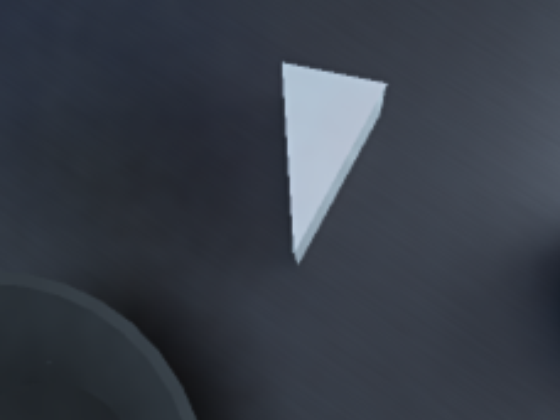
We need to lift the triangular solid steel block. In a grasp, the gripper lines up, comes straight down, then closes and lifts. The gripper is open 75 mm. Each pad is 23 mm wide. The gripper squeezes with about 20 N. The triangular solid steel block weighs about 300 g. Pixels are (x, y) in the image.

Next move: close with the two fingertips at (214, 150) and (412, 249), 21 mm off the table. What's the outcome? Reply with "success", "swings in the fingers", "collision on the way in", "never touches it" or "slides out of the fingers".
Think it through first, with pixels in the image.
Way in: clear.
The fingers overlap it by 14 mm from their tips.
Width at the pads: 18 mm
Once gripped, the pads press on it about 15° from head-on.
Weight: about 300 g
Center of mass: (321, 144), 19 mm horizontally from the middle of where it's gripped
The pads can hold that.
Answer: success
